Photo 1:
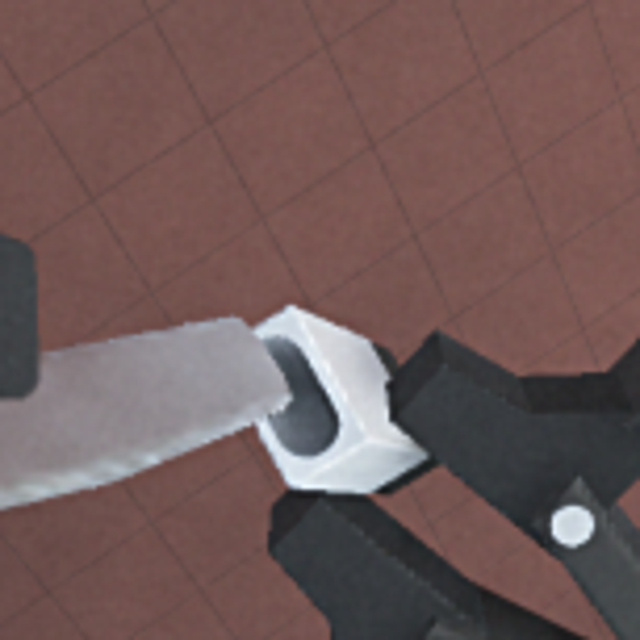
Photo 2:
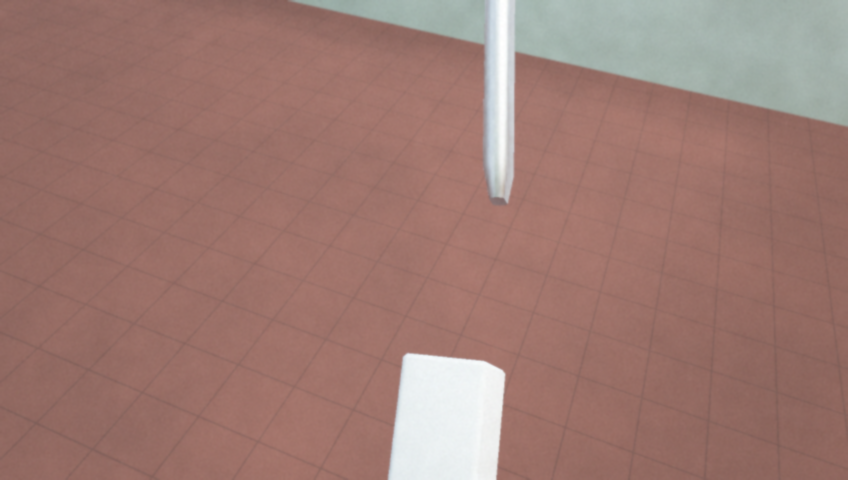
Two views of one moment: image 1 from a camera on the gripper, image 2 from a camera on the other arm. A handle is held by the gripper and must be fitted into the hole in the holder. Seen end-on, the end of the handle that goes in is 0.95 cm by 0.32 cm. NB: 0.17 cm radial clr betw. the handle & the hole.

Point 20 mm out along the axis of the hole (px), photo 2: (474, 204)
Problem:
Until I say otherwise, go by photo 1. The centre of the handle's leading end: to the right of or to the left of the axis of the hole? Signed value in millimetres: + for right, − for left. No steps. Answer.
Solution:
2.4
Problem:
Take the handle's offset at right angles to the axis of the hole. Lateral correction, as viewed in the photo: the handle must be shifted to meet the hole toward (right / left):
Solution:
Left
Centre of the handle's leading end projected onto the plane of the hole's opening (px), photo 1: (315, 379)
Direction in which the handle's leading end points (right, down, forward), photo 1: [0.14, -0.16, 0.98]
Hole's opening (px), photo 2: (458, 362)
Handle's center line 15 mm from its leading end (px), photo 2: (499, 87)
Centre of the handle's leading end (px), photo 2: (498, 201)
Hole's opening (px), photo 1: (291, 396)
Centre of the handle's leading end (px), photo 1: (262, 362)
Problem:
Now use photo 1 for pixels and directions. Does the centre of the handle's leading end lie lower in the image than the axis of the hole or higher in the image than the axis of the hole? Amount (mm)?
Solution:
1.7 mm higher
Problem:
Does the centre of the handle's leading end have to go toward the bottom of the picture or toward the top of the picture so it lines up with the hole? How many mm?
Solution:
1.7 mm down
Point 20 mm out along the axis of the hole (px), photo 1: (237, 382)
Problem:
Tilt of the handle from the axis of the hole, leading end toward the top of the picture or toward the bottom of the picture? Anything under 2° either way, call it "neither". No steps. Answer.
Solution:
Up
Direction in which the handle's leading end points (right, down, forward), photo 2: [-0.02, 0.99, -0.12]
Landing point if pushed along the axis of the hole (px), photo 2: (483, 365)
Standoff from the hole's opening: 20.5 mm
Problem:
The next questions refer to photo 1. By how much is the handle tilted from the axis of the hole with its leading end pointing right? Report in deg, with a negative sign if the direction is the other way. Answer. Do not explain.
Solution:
-1
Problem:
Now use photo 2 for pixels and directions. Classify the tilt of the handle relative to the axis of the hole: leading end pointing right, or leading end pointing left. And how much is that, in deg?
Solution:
5° right
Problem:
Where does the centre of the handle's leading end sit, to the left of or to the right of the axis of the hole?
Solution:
Right
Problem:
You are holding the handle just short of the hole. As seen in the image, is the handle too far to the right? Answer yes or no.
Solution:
Yes
